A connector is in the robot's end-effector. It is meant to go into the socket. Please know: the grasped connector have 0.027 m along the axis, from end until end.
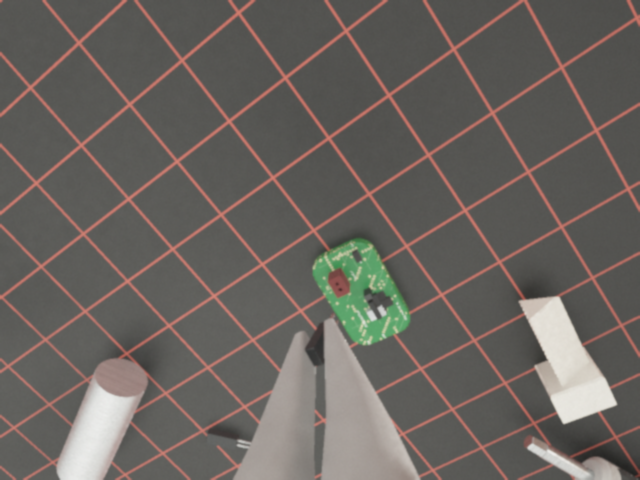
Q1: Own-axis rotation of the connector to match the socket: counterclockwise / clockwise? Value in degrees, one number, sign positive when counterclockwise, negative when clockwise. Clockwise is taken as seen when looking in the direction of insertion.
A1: 2
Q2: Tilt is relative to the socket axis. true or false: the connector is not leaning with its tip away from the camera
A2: true
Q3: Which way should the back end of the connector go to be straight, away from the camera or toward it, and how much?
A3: Toward the camera, 5 degrees.
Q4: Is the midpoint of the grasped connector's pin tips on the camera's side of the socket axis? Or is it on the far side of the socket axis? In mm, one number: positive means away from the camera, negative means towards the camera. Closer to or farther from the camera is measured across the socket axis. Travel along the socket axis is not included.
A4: -9
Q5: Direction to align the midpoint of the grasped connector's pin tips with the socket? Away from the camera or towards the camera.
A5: away
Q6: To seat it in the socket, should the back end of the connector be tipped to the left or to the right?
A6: right
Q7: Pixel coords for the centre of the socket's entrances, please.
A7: (338, 287)
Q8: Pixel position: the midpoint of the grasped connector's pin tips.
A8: (335, 318)
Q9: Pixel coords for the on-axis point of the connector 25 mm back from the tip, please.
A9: (314, 354)
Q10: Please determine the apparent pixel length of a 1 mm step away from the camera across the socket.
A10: 1.8
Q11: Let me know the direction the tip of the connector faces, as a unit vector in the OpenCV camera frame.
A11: [0.33, -0.43, 0.84]
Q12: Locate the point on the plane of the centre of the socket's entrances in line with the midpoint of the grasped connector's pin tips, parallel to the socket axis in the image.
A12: (339, 271)
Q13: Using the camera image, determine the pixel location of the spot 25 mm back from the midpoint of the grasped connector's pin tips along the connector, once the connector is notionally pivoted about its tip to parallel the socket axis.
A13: (332, 353)
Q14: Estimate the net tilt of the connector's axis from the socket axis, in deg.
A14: 16°
